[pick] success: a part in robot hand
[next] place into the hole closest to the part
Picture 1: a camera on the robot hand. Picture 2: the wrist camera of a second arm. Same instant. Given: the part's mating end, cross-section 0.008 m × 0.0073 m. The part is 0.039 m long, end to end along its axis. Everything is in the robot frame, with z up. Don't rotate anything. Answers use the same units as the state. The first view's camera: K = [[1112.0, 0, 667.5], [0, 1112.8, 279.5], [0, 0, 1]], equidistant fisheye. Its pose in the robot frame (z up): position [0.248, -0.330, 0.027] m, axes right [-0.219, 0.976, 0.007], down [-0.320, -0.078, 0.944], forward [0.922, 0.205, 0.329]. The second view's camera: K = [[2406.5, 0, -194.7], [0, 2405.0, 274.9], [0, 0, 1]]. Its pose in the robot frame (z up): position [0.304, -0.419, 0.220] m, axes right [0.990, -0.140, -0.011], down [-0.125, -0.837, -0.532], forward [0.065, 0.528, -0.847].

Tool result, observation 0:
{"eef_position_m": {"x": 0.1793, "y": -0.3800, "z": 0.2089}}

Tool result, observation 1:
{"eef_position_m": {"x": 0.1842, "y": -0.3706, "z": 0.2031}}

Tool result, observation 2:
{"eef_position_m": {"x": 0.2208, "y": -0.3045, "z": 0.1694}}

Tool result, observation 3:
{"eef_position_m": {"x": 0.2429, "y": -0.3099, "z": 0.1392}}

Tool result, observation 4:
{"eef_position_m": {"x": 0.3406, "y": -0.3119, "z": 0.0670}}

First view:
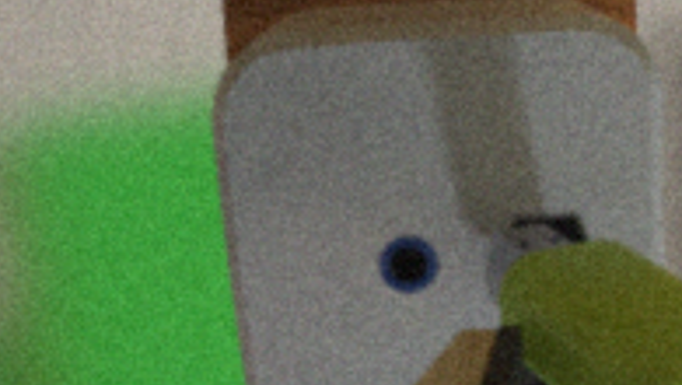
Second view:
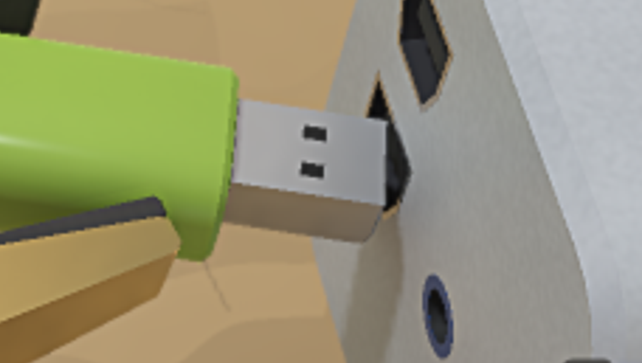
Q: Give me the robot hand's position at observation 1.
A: {"x": 0.1842, "y": -0.3706, "z": 0.2031}

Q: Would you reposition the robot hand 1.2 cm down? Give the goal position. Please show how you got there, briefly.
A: Now at {"x": 0.3406, "y": -0.3119, "z": 0.0670}
Move by {"x": 0.0000, "y": 0.0000, "z": -0.0120}
x: 0.3406 + 0.0000 = 0.3406
y: -0.3119 + 0.0000 = -0.3119
z: 0.0670 - 0.0120 = 0.0550
So: {"x": 0.3406, "y": -0.3119, "z": 0.0550}
